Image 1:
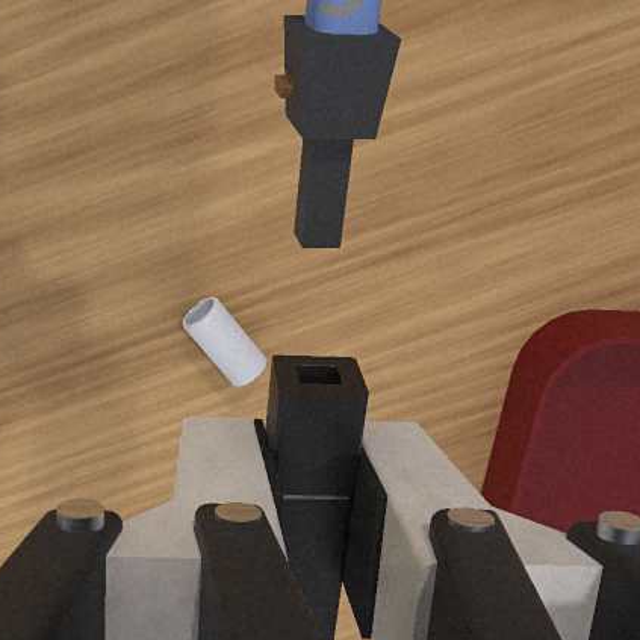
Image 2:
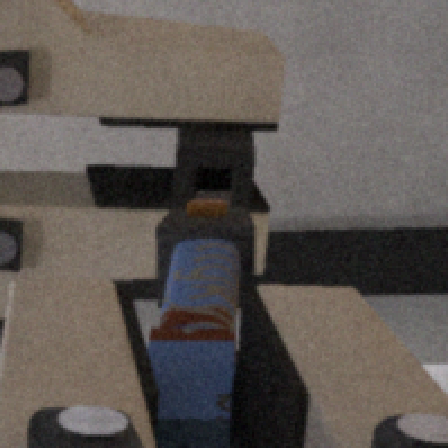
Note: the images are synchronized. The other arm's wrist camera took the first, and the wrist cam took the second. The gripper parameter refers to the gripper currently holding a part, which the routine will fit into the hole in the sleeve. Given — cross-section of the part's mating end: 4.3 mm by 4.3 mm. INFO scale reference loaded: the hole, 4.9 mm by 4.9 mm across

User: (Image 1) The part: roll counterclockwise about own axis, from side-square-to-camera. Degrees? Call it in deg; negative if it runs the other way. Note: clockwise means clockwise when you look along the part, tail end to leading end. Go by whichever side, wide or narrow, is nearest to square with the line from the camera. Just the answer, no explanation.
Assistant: 15
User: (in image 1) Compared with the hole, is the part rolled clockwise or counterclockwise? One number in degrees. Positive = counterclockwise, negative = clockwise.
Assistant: 6
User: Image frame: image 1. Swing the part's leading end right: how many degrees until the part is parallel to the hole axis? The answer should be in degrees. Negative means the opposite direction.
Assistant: 0
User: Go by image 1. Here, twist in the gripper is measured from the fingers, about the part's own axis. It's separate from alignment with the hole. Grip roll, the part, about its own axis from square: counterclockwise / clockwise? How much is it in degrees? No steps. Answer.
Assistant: 6 deg counterclockwise
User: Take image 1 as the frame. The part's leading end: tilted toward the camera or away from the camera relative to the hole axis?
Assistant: away
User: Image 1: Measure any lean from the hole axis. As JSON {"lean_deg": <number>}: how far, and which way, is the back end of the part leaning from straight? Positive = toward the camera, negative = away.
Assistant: {"lean_deg": 2}
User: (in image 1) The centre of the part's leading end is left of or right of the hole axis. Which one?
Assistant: left
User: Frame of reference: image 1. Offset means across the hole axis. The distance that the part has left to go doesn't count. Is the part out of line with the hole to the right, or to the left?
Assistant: left
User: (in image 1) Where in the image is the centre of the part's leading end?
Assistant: [316, 241]
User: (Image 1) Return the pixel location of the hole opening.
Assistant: [319, 374]
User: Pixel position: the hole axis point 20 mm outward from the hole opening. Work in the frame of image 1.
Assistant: [338, 207]
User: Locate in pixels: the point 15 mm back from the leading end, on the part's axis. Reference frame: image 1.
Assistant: [332, 102]
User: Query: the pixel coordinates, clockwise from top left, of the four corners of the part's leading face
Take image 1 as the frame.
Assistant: [293, 234], [331, 234], [340, 248], [301, 248]
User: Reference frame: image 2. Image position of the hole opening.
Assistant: [213, 186]
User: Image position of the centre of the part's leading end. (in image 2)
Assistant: [213, 208]
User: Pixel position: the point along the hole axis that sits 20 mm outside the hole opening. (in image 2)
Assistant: [213, 233]
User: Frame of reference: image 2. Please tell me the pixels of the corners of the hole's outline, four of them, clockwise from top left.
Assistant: [195, 166], [233, 169], [230, 205], [192, 203]
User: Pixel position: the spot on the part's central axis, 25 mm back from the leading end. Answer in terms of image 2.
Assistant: [204, 276]
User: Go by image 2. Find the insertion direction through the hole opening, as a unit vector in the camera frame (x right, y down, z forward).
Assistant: [0.09, -0.38, 0.92]
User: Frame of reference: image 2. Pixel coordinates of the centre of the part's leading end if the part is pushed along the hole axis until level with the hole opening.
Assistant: [213, 171]
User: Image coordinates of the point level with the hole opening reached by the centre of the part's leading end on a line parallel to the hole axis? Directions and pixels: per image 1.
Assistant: [302, 374]
